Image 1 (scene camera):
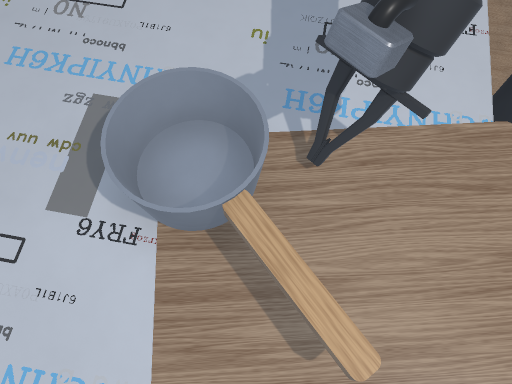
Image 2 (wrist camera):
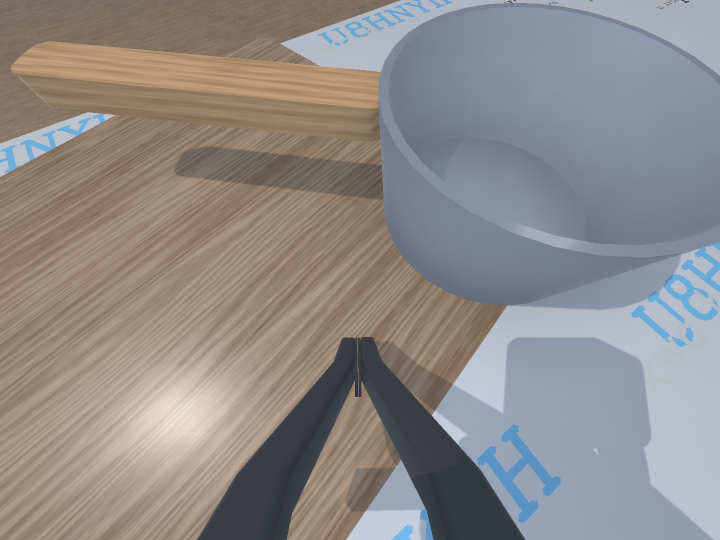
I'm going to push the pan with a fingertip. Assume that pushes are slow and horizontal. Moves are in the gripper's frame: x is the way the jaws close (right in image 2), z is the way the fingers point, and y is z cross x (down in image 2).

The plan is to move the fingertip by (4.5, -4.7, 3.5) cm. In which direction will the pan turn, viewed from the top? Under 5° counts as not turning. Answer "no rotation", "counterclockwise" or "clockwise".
no rotation

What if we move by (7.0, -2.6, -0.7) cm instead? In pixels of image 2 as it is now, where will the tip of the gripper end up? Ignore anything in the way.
(553, 288)

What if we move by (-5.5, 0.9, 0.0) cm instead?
(222, 370)

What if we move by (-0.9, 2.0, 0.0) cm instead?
(337, 393)
